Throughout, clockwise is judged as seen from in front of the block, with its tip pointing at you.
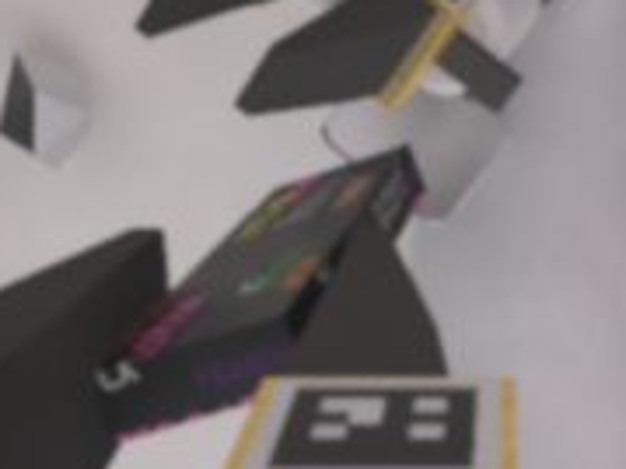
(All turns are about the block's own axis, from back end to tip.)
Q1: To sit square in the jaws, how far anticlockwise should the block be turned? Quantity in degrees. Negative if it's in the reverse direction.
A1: +20

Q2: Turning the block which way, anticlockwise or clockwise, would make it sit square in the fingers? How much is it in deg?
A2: 20 deg anticlockwise
